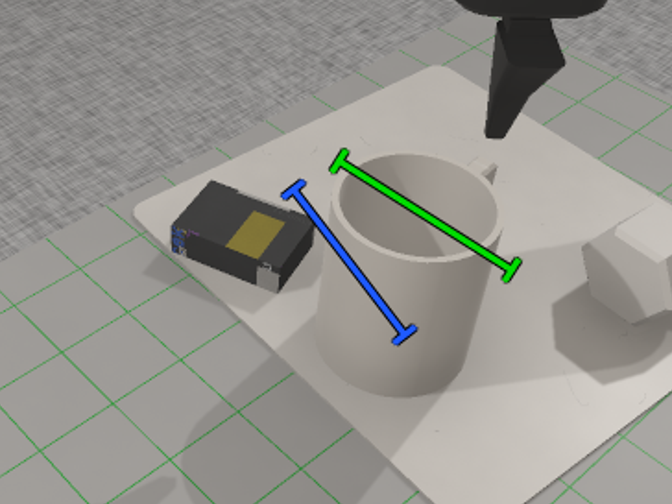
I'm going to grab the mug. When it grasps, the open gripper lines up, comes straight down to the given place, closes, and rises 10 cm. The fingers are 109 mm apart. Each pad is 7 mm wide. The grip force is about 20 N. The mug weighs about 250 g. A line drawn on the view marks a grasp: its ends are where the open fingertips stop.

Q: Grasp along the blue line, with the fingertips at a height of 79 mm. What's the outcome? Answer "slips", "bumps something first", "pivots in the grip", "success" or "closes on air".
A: slips
